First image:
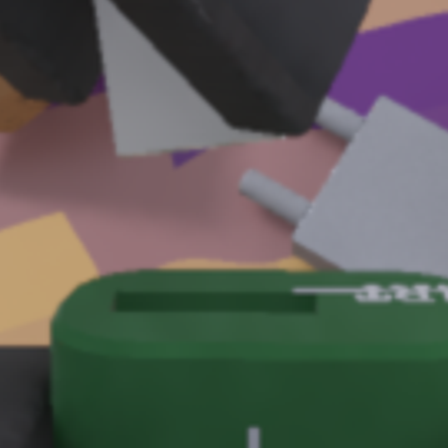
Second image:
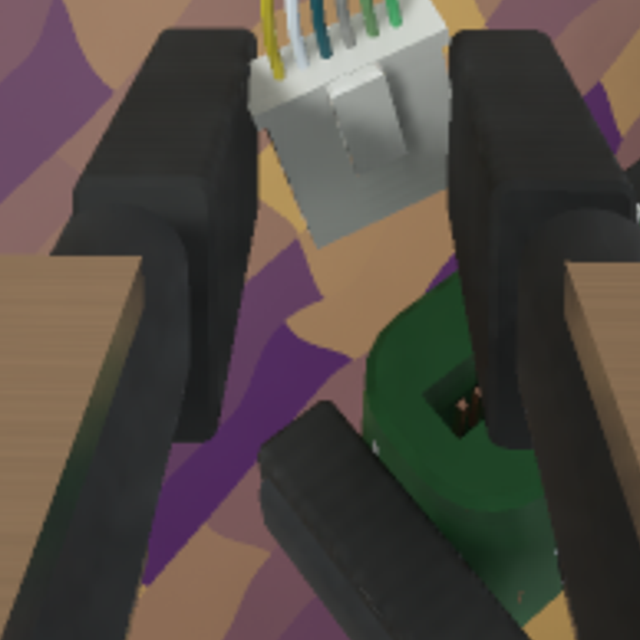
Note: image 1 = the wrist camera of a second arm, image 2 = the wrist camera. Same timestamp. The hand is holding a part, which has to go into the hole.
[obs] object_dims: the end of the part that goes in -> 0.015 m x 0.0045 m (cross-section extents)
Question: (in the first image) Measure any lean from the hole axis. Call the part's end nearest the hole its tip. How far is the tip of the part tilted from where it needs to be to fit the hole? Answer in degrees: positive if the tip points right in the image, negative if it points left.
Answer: +8°

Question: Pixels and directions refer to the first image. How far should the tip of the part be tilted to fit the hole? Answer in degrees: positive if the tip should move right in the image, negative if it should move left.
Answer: -8°

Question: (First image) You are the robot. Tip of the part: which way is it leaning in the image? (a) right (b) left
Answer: a

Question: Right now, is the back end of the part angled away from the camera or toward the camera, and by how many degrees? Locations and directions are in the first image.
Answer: Away from the camera, 9 degrees

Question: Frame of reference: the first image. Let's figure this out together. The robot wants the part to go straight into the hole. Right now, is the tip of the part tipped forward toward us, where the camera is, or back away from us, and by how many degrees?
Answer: Forward toward us, 9 degrees.

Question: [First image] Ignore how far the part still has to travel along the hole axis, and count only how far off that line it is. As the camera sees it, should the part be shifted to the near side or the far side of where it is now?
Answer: the near side

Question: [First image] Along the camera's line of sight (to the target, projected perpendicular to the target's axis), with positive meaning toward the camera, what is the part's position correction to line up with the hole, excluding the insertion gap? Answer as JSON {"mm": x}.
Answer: {"mm": 15.8}
